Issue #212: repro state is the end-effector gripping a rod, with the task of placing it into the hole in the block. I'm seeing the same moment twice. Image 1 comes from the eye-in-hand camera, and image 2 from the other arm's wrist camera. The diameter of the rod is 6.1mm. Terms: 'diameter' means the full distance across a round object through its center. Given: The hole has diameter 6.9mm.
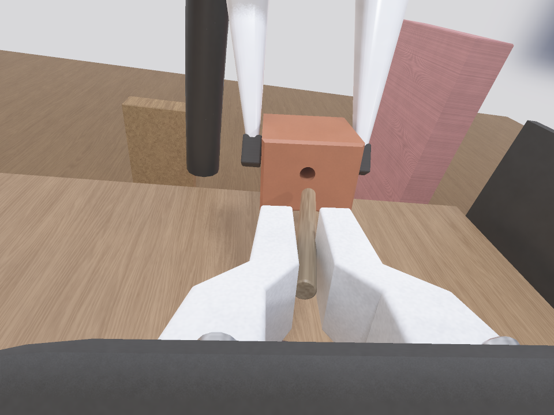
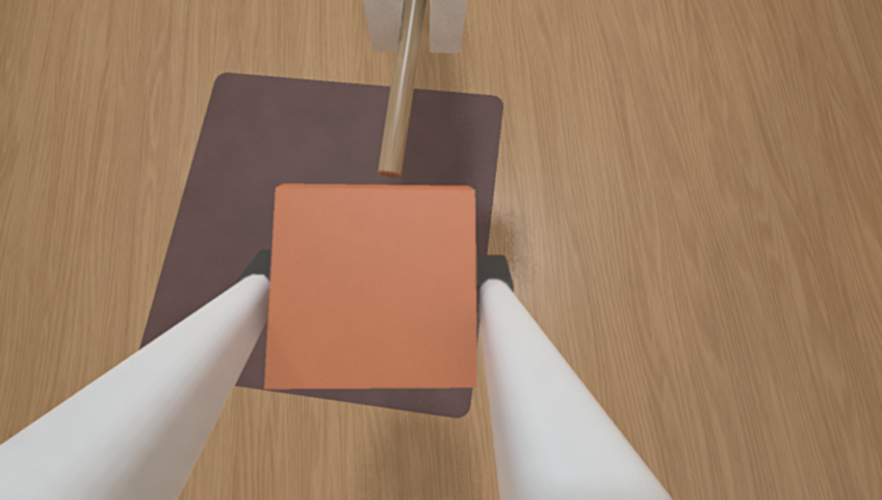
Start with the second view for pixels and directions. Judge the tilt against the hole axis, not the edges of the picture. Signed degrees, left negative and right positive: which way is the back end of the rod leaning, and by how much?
+7°

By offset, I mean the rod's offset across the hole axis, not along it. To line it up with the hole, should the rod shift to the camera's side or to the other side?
the camera's side

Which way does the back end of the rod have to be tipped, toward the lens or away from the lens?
Away from the lens

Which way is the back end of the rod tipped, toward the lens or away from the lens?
Toward the lens
